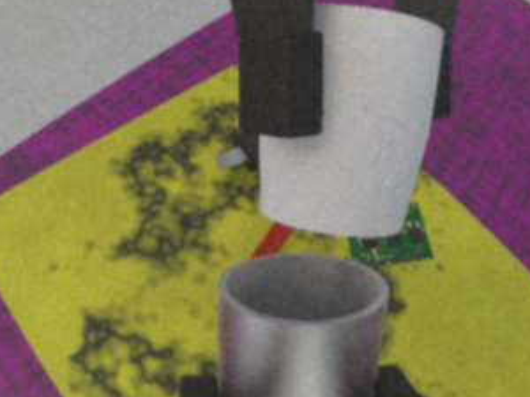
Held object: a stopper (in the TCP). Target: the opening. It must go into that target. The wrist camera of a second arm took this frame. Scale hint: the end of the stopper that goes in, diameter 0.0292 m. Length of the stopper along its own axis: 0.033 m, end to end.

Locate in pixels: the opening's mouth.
(303, 284)
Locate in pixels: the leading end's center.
(331, 218)
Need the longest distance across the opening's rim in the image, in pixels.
153
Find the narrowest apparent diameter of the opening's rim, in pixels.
64
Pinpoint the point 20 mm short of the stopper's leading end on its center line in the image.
(346, 102)
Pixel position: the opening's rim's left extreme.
(227, 278)
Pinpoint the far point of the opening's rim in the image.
(306, 256)
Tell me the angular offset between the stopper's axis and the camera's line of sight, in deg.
79
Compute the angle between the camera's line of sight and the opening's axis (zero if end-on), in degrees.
65
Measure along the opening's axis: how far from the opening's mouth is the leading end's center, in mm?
15.6 mm
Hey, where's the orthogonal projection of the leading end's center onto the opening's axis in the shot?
(307, 207)
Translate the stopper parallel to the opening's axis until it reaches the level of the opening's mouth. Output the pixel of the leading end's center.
(325, 298)
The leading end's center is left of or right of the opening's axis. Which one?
right
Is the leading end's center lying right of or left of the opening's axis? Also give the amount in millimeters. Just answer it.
4.3 mm right
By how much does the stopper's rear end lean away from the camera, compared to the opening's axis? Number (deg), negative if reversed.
6
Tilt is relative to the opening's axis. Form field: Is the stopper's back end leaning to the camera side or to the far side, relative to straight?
The back end leans 6° to the far side.
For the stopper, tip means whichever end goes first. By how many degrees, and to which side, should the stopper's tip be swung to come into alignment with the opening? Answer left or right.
6 degrees, right
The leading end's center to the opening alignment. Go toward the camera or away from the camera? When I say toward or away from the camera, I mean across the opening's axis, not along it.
away
